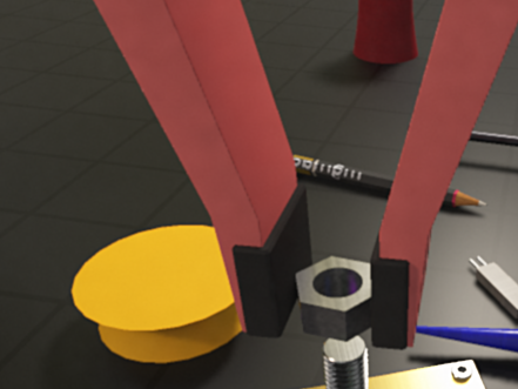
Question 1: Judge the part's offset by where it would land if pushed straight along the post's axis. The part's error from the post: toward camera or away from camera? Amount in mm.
Toward camera, 1.5 mm.
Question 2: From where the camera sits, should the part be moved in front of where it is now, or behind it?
behind
